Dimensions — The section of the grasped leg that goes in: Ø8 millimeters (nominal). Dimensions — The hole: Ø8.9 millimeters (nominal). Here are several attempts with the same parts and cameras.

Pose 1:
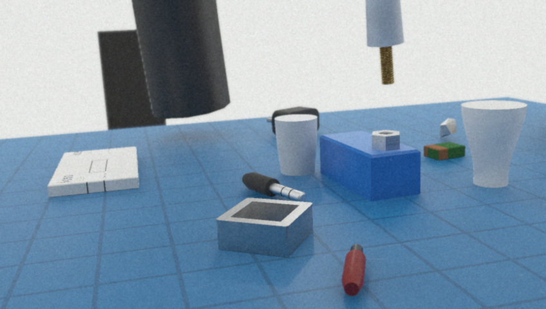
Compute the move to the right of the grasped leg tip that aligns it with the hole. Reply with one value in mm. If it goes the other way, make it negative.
-1
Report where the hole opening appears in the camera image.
(385, 132)
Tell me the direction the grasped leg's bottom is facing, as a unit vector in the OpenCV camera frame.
[0.13, 0.94, 0.32]

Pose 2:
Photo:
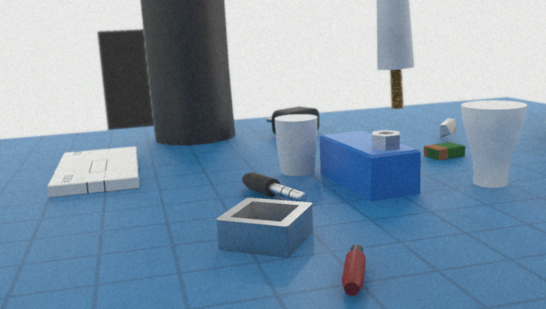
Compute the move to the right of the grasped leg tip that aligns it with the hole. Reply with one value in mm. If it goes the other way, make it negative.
-7
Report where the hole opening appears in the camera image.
(385, 132)
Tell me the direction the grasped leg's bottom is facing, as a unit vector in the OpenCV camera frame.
[0.09, 0.98, 0.20]

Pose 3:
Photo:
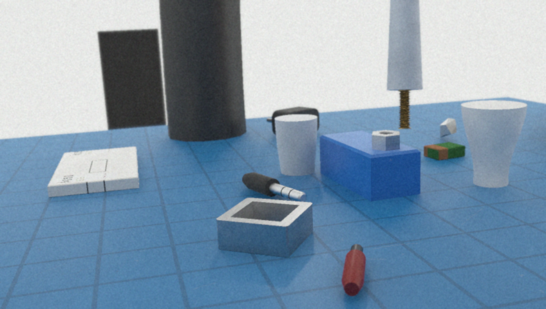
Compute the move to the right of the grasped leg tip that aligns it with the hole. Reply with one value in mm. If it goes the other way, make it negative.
-11
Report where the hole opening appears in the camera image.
(385, 132)
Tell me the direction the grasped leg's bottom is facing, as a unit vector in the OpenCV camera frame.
[0.02, 1.00, 0.07]

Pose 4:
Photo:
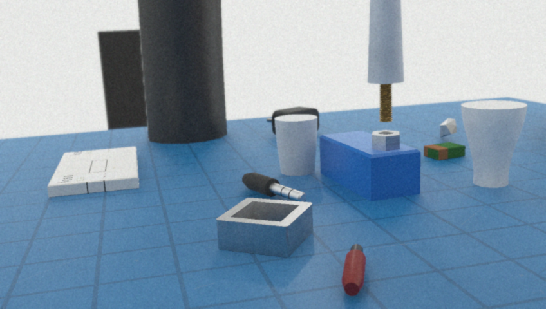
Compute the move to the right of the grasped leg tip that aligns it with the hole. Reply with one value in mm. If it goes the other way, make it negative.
0
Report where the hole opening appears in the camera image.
(385, 132)
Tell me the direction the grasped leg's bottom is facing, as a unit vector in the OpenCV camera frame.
[0.05, 0.98, 0.22]

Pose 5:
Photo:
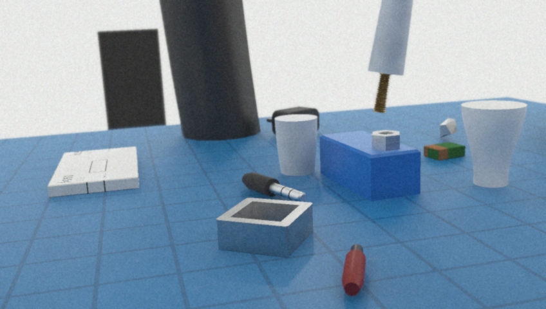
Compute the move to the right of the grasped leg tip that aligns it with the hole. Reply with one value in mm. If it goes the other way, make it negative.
4
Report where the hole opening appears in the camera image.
(385, 132)
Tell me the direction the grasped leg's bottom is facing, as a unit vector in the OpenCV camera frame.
[-0.13, 0.97, 0.19]

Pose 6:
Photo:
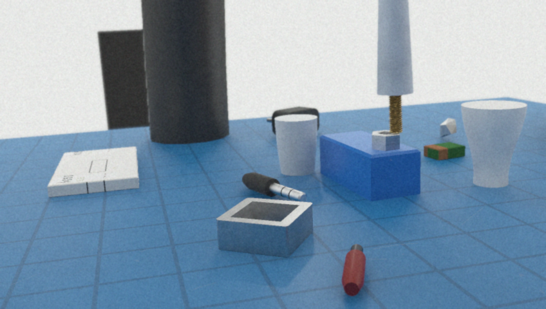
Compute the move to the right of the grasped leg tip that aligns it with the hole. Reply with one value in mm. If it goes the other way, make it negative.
-6
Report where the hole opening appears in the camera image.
(385, 132)
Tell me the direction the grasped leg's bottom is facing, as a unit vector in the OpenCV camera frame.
[0.07, 0.97, 0.22]
